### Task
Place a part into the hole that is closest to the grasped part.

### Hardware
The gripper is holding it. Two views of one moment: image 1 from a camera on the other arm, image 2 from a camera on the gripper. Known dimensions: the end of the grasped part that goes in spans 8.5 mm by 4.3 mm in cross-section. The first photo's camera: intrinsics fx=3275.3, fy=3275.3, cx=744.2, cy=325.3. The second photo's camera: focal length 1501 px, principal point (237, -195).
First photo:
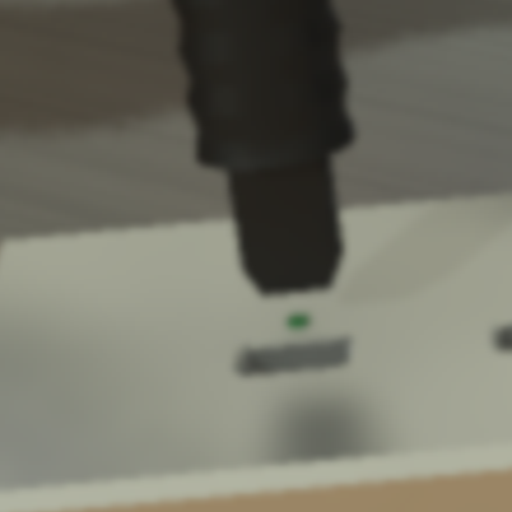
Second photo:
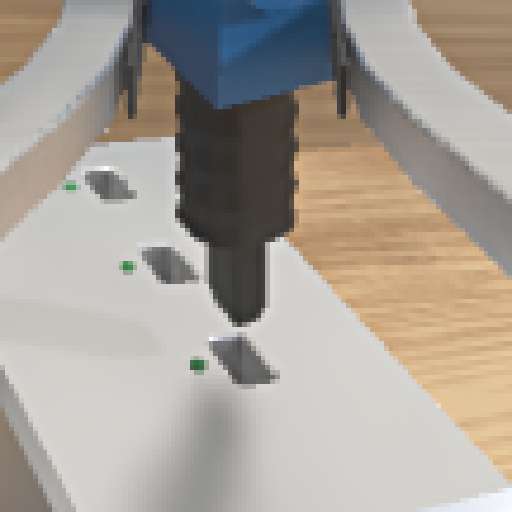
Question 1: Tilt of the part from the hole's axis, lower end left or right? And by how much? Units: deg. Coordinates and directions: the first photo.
left, 1°
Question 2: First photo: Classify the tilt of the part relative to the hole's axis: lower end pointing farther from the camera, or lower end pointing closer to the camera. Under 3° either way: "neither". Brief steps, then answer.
Lower end at (297, 287)
20 mm back along its center line: (263, 60)
If it were straight, that would be at (261, 71)
The difference has a component of 13.4 px farther from the camera
At about 4.77 px/mm, that's 13.4 / 4.77 = 2.8 mm
Its top leans asin(2.8 / 20) = 8° that way, so its lower end points closer to the camera
Answer: closer
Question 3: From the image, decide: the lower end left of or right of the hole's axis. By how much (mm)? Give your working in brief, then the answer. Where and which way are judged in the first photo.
Lower end at (297, 287), hole at (293, 355)
Gap along the axis ≈ 5.8 mm
Pushed straight in, it lands at (307, 347)
Its miss has a component of 14.6 px right
Scale that way ≈ 11.84 px/mm
Offset = 14.6 / 11.84 = 1.2 mm
Answer: right, 1.2 mm
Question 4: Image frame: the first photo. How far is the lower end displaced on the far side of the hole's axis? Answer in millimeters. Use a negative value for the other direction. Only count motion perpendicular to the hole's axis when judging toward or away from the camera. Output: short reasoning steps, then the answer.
The first photo: lower end at (297, 287), hole at (293, 355)
The second photo: lower end at (236, 310), hole at (242, 358)
Let g be the gap along the axis, d the offset away from the first photo's camera, and s the offset to the right in the first photo
s ≈ 1.2 mm
In the first photo it looks 5.6 mm out along the axis: 0.88 g + 0.47 d = 5.6
In the second photo it looks 5.1 mm out along the axis: 0.84 g - 0.34 d + 0.42 s = 5.1
Solving: g = 5.9 mm, d = 1.0 mm
Answer: 1.0
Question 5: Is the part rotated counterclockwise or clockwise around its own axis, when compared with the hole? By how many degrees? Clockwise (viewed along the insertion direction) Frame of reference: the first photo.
counterclockwise, 2°
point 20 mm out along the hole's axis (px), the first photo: (257, 143)
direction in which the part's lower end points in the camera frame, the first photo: [0.09, 0.93, 0.35]
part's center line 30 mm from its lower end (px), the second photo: (236, 78)
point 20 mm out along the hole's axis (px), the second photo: (264, 204)
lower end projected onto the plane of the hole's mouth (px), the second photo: (230, 355)
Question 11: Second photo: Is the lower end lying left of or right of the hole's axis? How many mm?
left, 1.5 mm
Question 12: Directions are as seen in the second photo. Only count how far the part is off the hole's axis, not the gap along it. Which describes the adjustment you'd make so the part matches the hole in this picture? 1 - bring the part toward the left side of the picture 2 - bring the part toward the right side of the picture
2
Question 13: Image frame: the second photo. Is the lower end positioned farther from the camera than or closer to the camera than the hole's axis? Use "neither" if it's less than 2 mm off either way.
neither
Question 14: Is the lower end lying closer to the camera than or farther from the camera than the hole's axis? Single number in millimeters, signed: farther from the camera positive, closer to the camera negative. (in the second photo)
0.4
